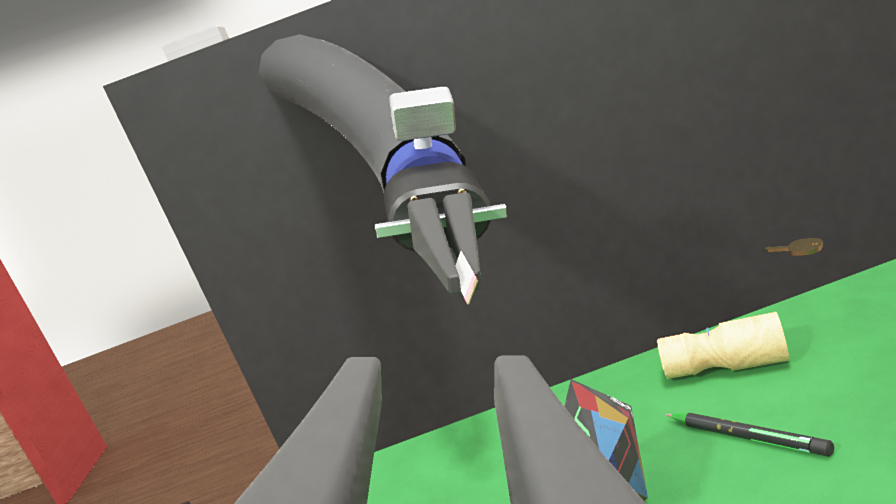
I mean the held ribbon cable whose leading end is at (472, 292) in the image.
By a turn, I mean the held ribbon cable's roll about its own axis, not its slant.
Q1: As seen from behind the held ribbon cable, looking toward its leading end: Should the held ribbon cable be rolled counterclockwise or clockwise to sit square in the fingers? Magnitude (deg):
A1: clockwise, 26.6°

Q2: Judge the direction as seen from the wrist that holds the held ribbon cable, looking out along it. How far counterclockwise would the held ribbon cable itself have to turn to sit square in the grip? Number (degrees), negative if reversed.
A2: -26.6
